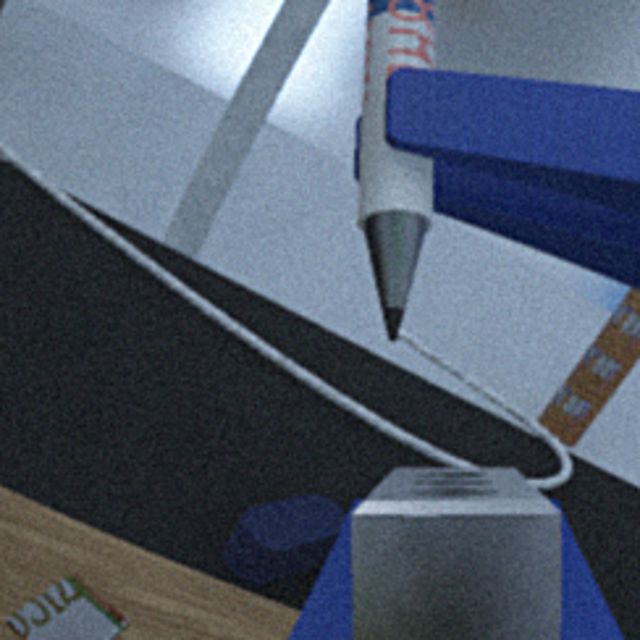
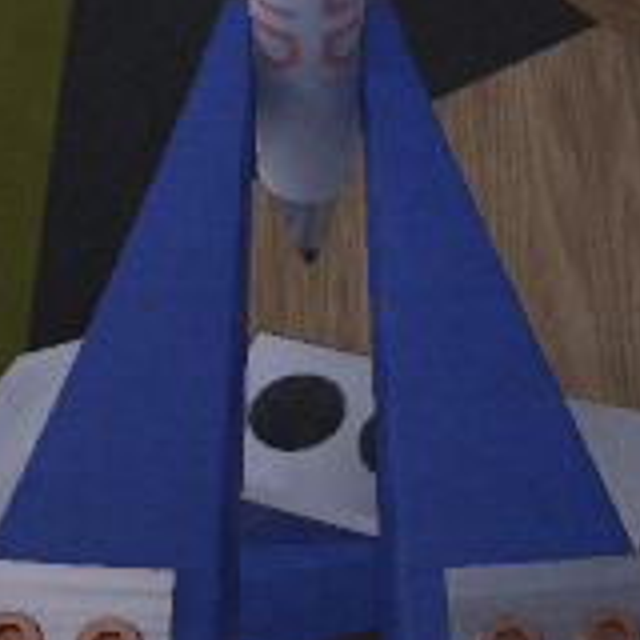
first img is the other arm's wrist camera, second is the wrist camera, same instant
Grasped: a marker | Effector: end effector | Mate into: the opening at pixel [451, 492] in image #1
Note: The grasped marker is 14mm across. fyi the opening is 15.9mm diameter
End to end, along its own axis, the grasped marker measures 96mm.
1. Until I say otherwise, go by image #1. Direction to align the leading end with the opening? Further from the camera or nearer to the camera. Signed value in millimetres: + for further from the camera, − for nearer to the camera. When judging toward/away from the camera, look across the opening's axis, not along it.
-3.1

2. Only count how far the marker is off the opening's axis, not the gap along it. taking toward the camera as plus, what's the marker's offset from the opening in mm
-3.1 mm

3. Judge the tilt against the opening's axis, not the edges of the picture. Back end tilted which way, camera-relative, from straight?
Away from the camera.

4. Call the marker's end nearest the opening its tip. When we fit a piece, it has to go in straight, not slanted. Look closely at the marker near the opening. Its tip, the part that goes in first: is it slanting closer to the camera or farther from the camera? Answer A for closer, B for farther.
A

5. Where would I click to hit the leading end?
[392, 340]

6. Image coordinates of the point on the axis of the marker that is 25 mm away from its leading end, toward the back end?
[395, 210]

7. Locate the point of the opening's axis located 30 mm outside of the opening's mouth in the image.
[451, 318]

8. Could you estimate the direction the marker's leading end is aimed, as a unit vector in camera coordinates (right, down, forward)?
[0.00, 0.96, -0.27]

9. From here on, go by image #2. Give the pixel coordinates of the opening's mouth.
[297, 411]

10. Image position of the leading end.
[308, 262]

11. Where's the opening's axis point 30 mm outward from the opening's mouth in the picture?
[257, 291]

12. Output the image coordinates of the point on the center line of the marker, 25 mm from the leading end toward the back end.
[308, 151]

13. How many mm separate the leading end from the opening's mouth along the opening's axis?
26.4 mm

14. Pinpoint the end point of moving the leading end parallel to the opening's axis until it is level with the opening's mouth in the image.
[339, 368]

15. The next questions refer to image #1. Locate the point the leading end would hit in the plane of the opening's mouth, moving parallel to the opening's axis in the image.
[393, 490]
